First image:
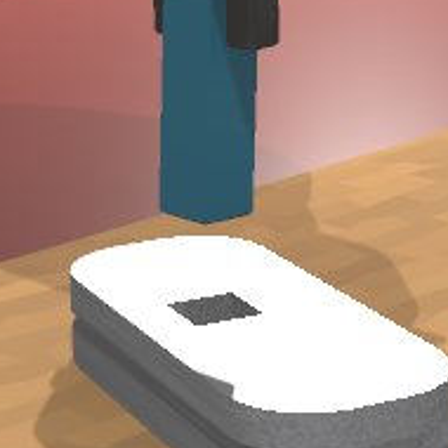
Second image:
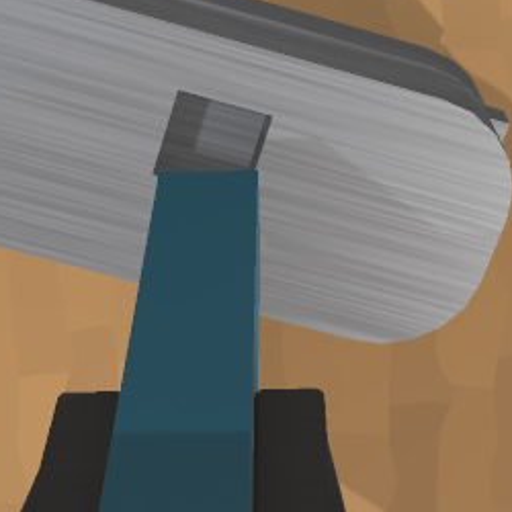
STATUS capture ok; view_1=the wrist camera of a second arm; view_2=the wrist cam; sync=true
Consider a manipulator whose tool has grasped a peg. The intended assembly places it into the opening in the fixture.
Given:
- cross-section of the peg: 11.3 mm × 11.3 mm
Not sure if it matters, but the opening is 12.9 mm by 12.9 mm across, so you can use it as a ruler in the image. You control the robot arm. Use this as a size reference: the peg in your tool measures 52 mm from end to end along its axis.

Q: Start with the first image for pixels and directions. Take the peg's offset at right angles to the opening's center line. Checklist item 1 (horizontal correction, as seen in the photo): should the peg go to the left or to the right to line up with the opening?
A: Right
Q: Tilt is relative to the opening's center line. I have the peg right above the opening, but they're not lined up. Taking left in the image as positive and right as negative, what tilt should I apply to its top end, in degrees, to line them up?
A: 3°
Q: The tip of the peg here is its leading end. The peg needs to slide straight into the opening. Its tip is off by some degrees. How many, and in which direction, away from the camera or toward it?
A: 2 degrees, toward the camera.
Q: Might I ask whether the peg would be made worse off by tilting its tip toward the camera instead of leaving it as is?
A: Yes
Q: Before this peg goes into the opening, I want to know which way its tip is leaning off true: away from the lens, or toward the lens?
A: Toward the lens
